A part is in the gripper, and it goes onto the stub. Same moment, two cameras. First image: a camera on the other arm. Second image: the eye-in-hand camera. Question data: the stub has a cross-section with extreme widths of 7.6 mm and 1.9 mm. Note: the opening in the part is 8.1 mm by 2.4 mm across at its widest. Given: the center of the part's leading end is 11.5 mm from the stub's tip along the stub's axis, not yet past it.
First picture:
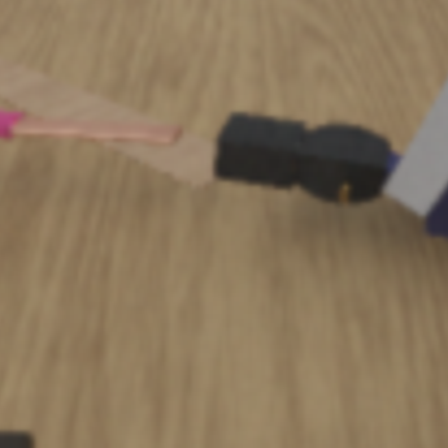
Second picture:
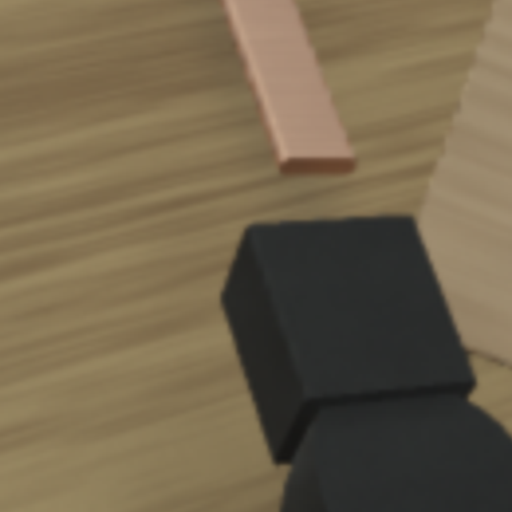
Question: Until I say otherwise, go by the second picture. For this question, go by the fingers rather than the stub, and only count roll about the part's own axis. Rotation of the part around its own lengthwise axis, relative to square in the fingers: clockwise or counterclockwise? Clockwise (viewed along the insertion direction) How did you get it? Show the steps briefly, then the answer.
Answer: Across its leading end, its midline runs from (230, 262) to (395, 250)
Square in the fingers, that would run from (237, 247) to (385, 264)
So it's rolled about 13° counterclockwise
Answer: counterclockwise

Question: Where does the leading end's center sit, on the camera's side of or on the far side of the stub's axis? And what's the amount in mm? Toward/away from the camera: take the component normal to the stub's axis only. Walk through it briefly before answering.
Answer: The second picture: leading end at (314, 256), stub at (318, 166)
The first picture: leading end at (222, 144), stub at (177, 135)
Let g be the gap along the axis, d the offset away from the second picture's camera, and s the offset to the right in the second picture
s ≈ -3.0 mm
In the second picture it looks 6.5 mm out along the axis: 0.7 g + 0.71 d + 0.01 s = 6.5
In the first picture it looks 9.7 mm out along the axis: 0.94 g + 0.27 d + 0.19 s = 9.7
Solving: g = 11.6 mm, d = -2.2 mm
Answer: 2.2 mm to the camera's side

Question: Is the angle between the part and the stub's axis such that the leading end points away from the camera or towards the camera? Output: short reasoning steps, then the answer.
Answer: Leading end at (314, 256)
20 mm back along its center line: (384, 453)
If it were straight, that would be at (378, 437)
The difference has a component of 19.6 px away from the camera
At about 6.98 px/mm, that's 19.6 / 6.98 = 2.8 mm
Its back end leans asin(2.8 / 20) = 8° that way, so its leading end points towards the camera
Answer: towards

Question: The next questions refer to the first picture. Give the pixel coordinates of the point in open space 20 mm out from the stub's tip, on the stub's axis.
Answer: (264, 141)

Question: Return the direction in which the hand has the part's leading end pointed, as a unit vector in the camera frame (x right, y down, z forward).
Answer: [-0.97, -0.16, 0.20]

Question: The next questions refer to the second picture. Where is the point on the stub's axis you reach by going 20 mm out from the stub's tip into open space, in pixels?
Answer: (378, 331)

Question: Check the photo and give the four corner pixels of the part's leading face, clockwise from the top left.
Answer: (244, 221), (415, 210), (376, 287), (216, 299)

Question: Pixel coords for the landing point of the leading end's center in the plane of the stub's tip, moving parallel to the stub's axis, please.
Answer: (281, 163)

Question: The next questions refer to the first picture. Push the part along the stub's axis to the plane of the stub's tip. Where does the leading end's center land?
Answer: (172, 140)
